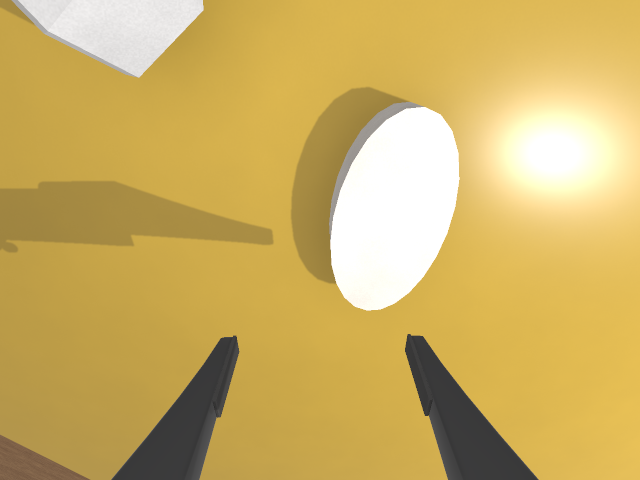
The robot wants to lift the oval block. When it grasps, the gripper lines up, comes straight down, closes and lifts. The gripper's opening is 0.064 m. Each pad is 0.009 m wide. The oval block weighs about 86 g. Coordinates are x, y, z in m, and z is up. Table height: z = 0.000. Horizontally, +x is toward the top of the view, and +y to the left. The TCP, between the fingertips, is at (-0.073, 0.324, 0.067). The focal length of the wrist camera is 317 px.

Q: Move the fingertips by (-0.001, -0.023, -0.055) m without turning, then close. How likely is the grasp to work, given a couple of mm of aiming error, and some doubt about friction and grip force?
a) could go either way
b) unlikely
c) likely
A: c
